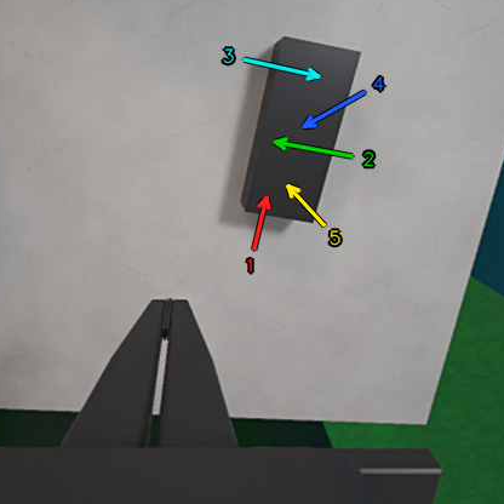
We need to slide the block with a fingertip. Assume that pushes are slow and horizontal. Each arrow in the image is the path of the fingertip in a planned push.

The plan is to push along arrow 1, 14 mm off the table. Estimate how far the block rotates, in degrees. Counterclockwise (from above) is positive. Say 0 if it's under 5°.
0
